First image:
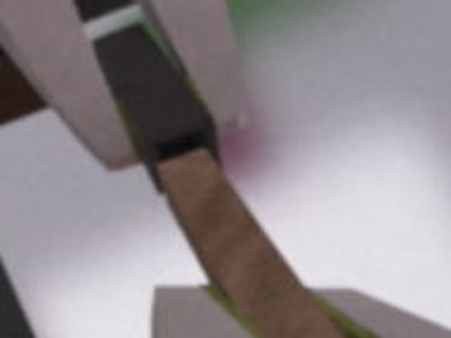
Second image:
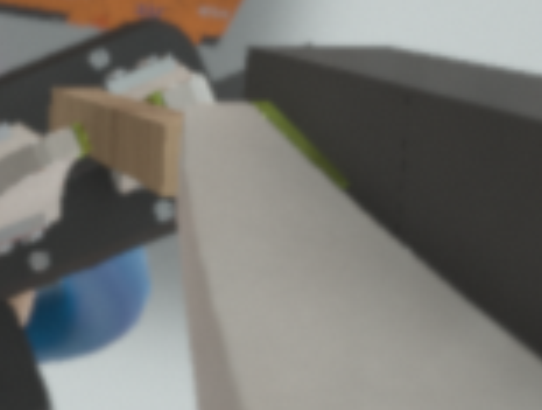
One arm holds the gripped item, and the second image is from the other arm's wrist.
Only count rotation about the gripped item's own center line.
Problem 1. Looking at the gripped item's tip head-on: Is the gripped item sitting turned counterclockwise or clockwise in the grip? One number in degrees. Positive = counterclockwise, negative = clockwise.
-23

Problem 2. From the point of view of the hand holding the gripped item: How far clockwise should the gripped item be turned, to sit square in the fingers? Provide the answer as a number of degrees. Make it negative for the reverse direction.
23

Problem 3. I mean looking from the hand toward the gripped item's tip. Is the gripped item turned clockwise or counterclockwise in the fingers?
Counterclockwise

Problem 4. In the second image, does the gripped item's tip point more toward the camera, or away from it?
Toward
